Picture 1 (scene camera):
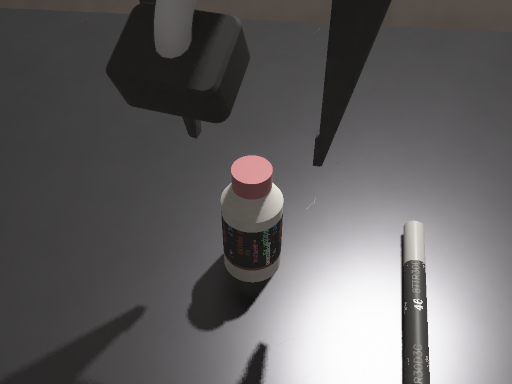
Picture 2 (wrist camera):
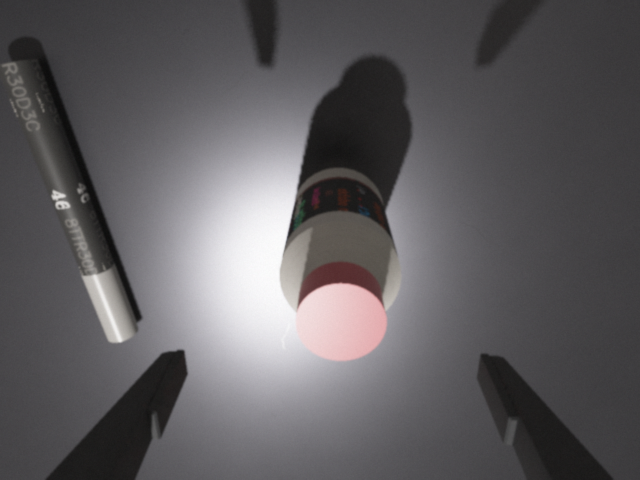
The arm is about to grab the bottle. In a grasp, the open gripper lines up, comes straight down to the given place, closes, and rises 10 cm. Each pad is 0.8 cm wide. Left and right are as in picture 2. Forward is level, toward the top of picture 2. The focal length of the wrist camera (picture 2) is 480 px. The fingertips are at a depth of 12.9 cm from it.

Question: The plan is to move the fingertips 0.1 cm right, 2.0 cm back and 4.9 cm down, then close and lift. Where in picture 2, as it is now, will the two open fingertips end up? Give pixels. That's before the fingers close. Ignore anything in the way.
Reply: (230, 321) and (436, 324)

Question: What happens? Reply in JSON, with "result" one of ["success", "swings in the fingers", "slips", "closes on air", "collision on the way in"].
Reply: {"result": "slips"}

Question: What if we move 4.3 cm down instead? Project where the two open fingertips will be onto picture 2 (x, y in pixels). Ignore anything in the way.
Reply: (220, 284) and (444, 286)

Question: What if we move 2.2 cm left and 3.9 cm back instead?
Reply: (128, 464) and (385, 469)
